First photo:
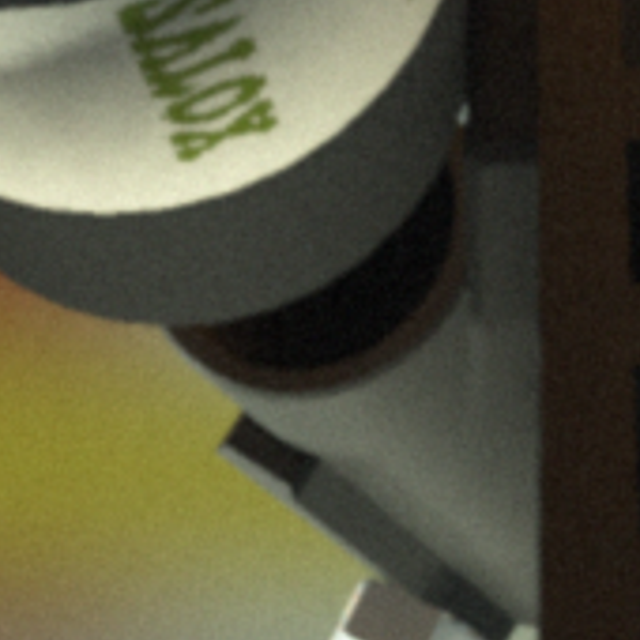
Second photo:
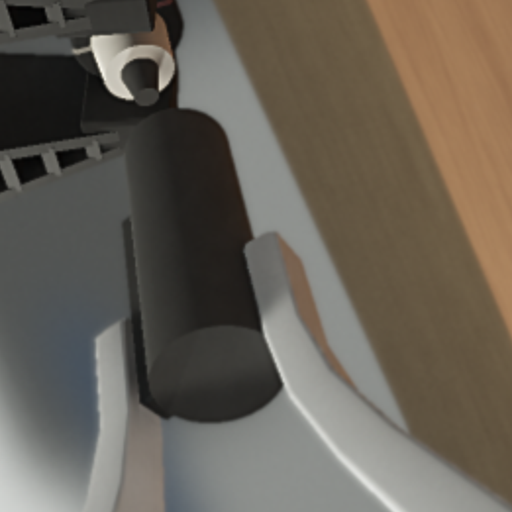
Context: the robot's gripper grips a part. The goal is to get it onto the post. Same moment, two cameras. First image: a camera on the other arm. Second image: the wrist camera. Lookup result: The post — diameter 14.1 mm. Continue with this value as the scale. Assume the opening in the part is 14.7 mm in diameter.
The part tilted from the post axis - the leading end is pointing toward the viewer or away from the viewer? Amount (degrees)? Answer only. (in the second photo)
away, 15 degrees
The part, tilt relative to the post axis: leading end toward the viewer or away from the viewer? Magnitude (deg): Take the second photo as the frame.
away, 15 degrees
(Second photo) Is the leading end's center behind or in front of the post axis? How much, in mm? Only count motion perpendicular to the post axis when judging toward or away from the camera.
in front, 2 mm
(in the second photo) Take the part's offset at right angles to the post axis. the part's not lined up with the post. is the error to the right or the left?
to the right
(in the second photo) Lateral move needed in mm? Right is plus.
-2 mm
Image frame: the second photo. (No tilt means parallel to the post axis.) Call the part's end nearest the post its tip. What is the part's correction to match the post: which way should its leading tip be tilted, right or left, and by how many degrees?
Left, 4 degrees
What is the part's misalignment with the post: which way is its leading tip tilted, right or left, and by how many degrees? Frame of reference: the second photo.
Right, 4 degrees
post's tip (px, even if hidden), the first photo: (228, 164)
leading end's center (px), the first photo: (308, 221)
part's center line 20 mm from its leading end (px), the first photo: (427, 347)
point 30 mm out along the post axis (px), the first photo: (287, 324)
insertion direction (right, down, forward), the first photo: [0.00, -0.38, -0.92]
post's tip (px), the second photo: (147, 97)
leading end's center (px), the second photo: (176, 152)
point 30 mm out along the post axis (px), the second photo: (187, 228)
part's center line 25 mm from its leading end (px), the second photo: (194, 248)
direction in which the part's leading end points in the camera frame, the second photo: [-0.05, -0.62, 0.78]
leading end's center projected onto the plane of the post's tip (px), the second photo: (155, 86)
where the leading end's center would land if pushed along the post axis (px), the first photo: (280, 122)
